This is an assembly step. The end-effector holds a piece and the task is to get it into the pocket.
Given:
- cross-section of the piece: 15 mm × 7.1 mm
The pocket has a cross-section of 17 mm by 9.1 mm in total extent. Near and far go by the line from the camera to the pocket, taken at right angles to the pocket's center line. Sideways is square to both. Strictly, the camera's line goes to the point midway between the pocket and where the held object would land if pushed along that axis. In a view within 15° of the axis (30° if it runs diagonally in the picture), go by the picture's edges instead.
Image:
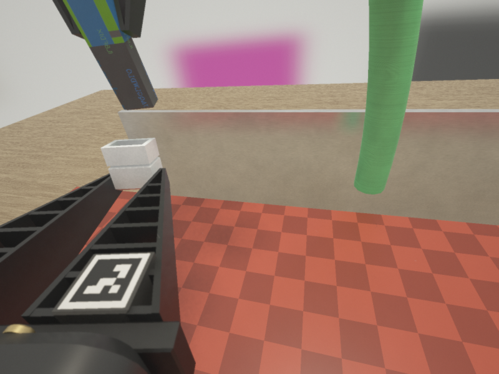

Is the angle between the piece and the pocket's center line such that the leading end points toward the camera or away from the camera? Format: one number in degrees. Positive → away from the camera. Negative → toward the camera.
+17
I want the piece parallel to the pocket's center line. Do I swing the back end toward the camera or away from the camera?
away
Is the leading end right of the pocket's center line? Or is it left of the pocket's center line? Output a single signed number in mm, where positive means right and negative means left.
+10.3
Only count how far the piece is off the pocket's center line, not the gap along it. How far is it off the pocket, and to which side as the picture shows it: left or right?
10.3 mm to the right
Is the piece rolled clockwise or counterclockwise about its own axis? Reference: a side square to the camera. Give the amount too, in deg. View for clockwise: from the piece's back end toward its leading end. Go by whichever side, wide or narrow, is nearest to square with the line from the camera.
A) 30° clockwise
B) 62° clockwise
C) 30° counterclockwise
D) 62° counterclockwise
A
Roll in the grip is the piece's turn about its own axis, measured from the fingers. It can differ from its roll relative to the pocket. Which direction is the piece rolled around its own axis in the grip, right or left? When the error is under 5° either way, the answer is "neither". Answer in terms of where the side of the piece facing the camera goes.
neither
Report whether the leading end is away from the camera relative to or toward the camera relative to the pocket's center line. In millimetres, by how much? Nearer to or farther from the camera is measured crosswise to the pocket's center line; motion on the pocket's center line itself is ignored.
away, 0.2 mm
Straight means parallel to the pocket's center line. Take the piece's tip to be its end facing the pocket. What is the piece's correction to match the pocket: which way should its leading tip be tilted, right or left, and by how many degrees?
Left, 12 degrees
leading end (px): (142, 106)
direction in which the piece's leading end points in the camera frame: [0.12, 0.67, 0.73]
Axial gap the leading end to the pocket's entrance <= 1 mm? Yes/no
no
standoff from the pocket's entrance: 16.3 mm
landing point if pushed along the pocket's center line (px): (150, 139)
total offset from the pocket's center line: 10.3 mm
